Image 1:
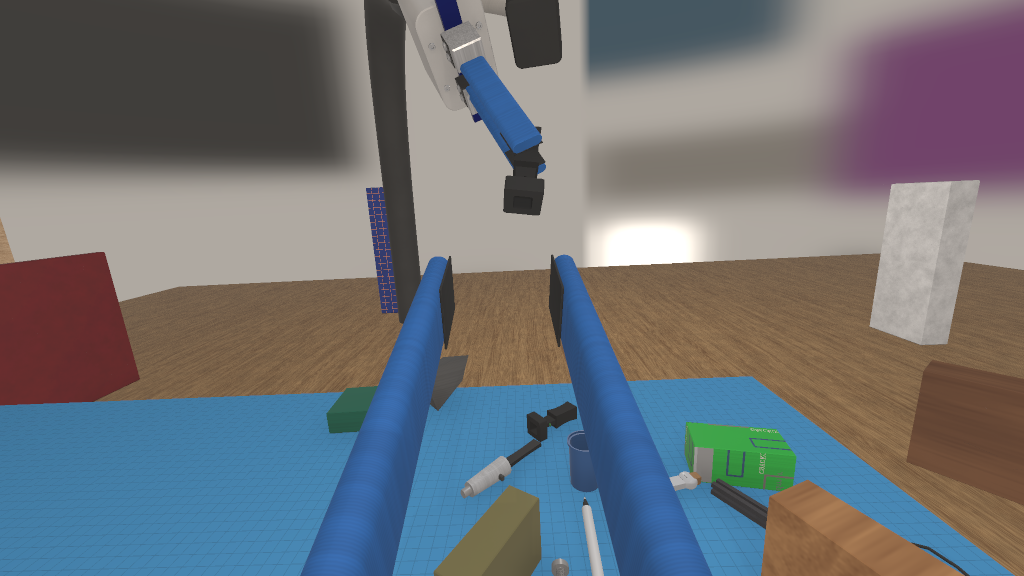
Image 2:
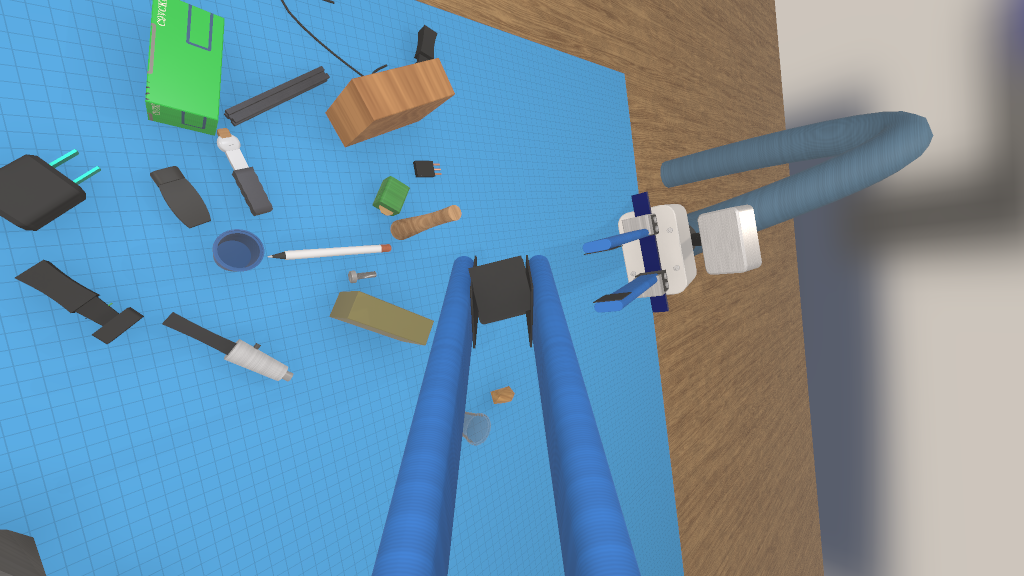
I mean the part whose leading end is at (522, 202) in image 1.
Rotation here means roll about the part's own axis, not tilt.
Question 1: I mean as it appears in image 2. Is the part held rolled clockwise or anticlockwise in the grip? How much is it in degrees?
Anticlockwise, 13.1°

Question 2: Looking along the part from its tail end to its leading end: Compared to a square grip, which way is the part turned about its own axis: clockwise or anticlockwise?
Anticlockwise

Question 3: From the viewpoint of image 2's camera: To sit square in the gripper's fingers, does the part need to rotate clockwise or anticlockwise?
Clockwise
